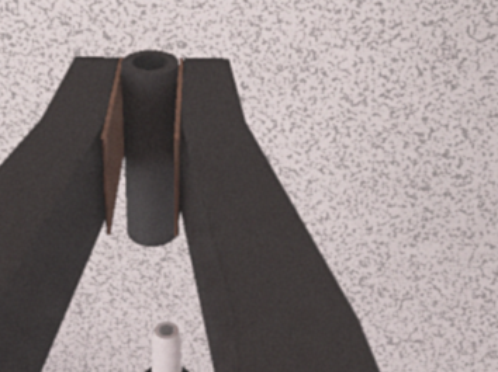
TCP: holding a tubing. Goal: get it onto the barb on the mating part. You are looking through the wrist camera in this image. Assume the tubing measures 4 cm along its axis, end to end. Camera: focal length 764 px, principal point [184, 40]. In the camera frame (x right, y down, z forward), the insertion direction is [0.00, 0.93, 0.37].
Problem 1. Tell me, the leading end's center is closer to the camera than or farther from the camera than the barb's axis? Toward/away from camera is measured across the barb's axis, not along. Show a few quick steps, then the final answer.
Leading end at [152, 231], barb at [166, 330]
Gap along the axis ≈ 17.0 mm
Pushed straight on, it lands at [153, 295]
Its miss has a component of 35.0 px farther from the camera
Scale that way ≈ 3.26 px/mm
Offset = 35.0 / 3.26 = 10.7 mm
So: Farther
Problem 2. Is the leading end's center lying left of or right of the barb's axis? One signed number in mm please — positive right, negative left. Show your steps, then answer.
Leading end at [152, 231], barb at [166, 330]
Gap along the axis ≈ 17.0 mm
Pushed straight on, it lands at [153, 295]
Its miss has a component of 12.2 px left
Scale that way ≈ 4.66 px/mm
Offset = 12.2 / 4.66 = 2.6 mm
So: -2.6
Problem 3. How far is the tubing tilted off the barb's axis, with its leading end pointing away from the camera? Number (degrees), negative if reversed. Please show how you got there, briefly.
If it were straight, the tubing would be seen about 54° from end-on
It's seen about 52° from end-on
Its back end leans 54 - 52 = 2° closer to the camera, so its leading end points farther from the camera
So: 2
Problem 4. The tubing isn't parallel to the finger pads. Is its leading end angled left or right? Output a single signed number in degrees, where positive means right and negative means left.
0
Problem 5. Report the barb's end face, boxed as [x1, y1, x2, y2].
[154, 321, 178, 338]
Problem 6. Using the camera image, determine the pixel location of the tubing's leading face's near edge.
[152, 248]
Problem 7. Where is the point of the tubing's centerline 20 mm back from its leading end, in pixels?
[151, 151]
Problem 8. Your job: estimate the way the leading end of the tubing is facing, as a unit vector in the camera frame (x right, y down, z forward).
[0.00, 0.91, 0.41]
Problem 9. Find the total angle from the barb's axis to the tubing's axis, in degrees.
3
